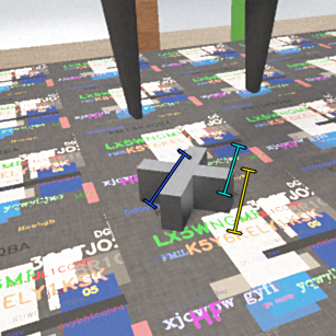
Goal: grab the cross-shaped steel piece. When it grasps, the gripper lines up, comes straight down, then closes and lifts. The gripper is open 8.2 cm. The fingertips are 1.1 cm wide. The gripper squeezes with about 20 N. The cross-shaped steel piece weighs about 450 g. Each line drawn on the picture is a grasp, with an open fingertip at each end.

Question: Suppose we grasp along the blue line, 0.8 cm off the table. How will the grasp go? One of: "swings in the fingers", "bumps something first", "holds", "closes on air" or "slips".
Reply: holds
